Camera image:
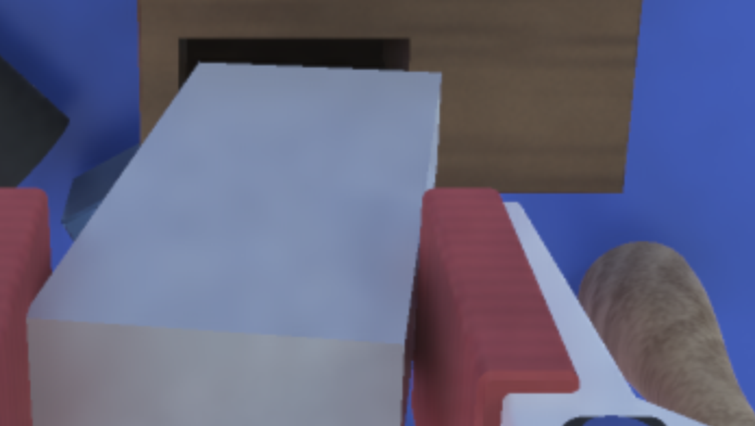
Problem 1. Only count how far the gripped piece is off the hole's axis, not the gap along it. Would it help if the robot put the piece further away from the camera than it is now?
No

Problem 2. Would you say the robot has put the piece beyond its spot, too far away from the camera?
Yes

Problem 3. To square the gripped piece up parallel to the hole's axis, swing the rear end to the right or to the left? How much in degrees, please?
Right, 9°

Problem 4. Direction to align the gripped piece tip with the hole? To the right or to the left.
Left

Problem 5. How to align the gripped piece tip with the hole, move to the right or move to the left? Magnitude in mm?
Left, 3 mm
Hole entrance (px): [293, 82]
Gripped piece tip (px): [318, 113]
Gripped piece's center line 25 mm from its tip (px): [293, 178]
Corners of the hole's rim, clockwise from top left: [178, 37], [410, 37], [406, 126], [179, 126]
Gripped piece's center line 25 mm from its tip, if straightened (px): [329, 178]
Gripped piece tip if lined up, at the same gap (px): [296, 106]
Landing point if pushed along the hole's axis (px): [313, 89]
